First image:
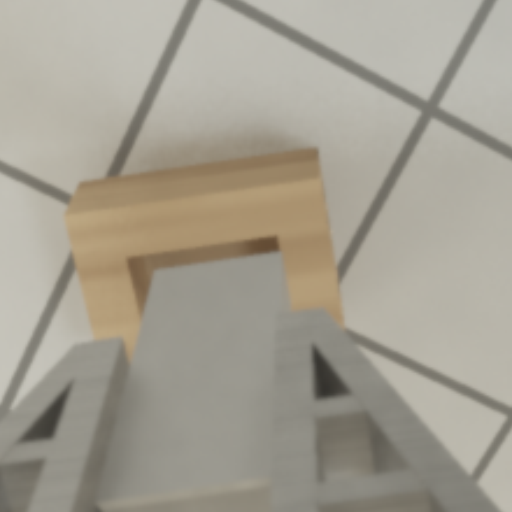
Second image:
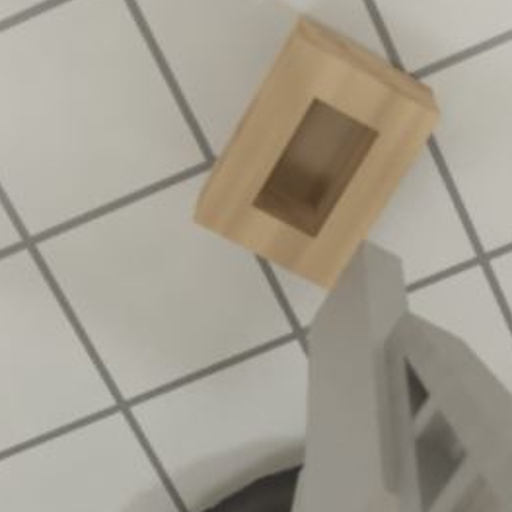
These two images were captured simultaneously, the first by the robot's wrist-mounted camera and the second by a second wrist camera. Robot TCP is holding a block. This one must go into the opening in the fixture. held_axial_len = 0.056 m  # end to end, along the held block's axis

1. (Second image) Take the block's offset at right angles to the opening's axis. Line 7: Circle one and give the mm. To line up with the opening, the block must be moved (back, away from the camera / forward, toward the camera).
Forward, toward the camera, 8.6 mm

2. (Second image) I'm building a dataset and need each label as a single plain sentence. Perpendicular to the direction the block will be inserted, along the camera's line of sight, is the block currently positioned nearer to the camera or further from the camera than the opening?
It is positioned further from the camera.

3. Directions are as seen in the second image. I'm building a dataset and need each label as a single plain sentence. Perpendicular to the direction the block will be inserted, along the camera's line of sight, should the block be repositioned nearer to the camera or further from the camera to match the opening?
It should be repositioned nearer to the camera.

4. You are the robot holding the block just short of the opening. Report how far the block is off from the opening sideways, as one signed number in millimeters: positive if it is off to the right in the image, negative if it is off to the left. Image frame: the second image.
+5.5 mm

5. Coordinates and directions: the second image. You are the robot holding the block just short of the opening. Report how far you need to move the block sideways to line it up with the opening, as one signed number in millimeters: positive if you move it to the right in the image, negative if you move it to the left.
-5.5 mm

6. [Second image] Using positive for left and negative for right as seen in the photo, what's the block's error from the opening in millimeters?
-5.5 mm
